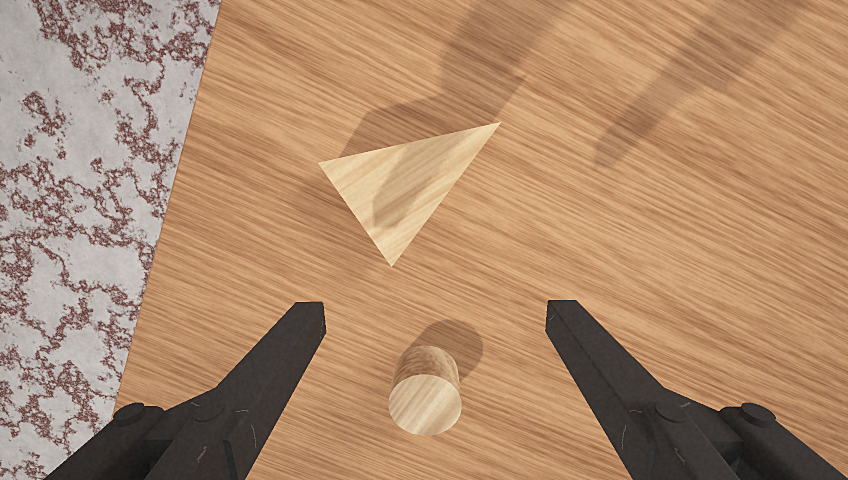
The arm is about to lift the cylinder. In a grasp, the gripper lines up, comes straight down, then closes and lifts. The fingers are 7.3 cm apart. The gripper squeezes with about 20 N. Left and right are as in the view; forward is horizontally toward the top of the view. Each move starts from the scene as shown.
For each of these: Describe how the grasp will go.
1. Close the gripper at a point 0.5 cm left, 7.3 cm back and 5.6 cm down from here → It's held firmly, and lifts cleanly.
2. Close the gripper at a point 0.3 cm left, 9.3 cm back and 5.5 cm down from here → A finger catches its edge, and pushes it aside.
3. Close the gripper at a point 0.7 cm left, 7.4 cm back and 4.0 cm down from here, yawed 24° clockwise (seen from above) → The fingers miss it, and close on air.
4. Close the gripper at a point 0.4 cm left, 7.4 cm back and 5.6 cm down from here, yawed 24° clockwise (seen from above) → It's held firmly, and lifts cleanly.
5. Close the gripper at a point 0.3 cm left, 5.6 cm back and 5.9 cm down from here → It slips out as the fingers close.
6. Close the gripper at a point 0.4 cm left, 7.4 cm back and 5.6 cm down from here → It's held firmly, and lifts cleanly.
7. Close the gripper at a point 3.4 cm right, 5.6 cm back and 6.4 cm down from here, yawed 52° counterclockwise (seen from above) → A finger hits the cylinder on the way in.
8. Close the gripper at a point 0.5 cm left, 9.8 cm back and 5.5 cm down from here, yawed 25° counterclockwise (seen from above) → A finger catches its edge, and pushes it aside.
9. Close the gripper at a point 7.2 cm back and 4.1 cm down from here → The fingers miss it, and close on air.
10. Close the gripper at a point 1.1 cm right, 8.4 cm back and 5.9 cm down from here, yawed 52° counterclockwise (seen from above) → It slips out as the fingers close.
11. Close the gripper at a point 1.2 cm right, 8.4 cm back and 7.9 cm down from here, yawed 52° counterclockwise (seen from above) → A finger hits the table on the way in.
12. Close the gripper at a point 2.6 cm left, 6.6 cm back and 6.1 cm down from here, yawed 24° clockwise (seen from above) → A finger hits the cylinder on the way in.
